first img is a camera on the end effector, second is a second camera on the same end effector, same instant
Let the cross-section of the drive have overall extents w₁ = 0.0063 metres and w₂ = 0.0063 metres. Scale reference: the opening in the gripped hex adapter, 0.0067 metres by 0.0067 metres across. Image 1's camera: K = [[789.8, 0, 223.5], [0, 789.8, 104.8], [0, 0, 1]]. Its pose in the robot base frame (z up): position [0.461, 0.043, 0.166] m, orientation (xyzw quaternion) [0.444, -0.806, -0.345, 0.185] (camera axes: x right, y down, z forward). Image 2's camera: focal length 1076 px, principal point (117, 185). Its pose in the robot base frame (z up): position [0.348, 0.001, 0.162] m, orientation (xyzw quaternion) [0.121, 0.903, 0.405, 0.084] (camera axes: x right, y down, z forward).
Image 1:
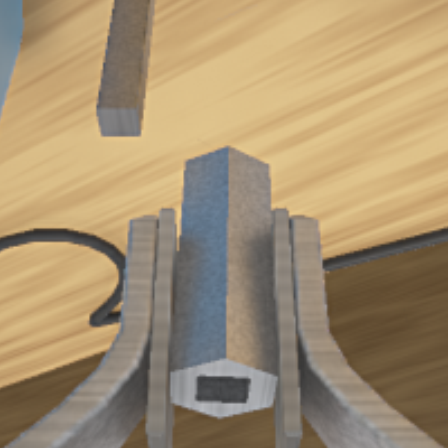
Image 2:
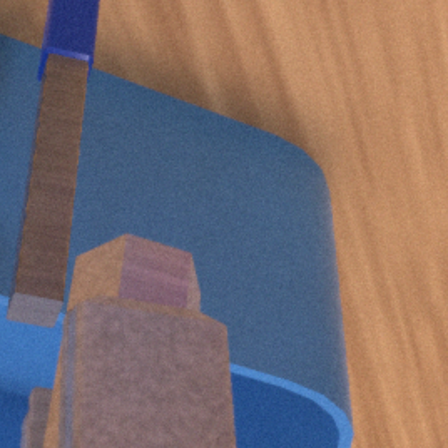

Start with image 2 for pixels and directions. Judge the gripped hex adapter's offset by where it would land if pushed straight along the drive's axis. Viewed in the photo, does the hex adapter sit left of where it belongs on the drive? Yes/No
No

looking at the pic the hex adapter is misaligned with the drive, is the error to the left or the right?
to the right

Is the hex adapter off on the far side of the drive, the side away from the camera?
No

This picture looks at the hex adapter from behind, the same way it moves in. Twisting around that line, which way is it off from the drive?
Clockwise.

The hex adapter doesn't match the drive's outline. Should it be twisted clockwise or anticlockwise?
anticlockwise

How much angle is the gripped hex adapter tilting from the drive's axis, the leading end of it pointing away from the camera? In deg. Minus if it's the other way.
0.2

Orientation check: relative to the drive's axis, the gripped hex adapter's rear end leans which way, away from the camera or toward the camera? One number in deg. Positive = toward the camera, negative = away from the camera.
0.2

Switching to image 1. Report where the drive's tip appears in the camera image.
(118, 122)

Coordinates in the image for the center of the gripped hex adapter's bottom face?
(226, 177)

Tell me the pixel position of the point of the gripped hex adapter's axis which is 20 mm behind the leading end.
(224, 284)

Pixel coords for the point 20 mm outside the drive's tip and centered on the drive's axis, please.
(104, 230)

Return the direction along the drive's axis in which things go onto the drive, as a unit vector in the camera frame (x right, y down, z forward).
[0.01, -0.72, 0.69]

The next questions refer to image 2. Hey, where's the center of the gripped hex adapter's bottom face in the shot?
(139, 273)

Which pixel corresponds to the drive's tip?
(34, 310)

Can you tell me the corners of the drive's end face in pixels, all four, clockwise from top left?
(14, 292), (63, 301), (53, 328), (5, 319)

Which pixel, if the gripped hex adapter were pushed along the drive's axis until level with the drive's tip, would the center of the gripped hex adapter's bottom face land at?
(140, 250)

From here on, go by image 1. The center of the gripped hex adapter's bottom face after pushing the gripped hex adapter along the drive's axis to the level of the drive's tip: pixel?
(226, 161)
